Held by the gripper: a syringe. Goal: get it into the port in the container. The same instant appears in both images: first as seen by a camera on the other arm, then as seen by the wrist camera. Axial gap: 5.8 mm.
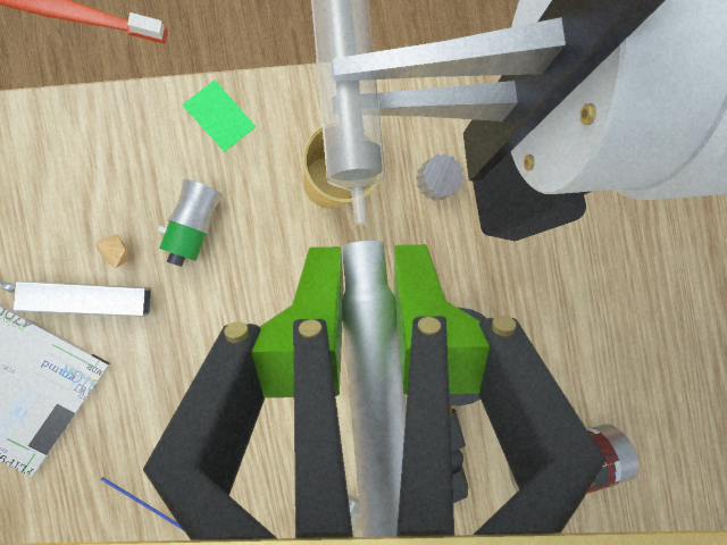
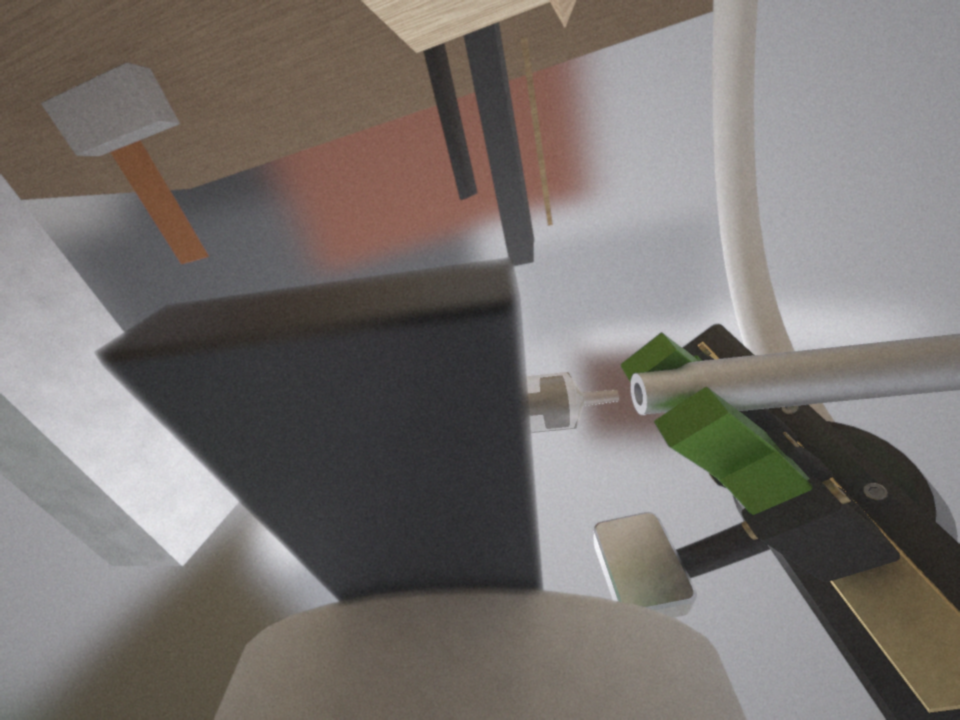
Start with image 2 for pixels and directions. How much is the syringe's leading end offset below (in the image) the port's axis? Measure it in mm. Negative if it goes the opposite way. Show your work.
Tip at (617, 395), port at (638, 394)
Gap along the axis ≈ 5.8 mm
Pushed straight in, it lands at (638, 393)
Its miss has a component of 0.6 px toward the top of the picture
Scale that way ≈ 3.67 px/mm
Offset = 0.6 / 3.67 = 0.2 mm
=> -0.2
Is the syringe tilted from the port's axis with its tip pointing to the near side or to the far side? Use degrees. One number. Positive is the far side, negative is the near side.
0
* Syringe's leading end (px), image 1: (360, 223)
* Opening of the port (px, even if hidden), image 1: (362, 244)
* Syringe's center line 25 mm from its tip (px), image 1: (352, 134)
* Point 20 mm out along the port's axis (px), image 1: (355, 172)
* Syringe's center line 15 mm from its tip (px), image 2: (562, 401)
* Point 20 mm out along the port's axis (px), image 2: (565, 401)
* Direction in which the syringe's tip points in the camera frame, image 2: [0.99, -0.11, -0.08]
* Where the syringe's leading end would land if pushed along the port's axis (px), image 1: (362, 244)
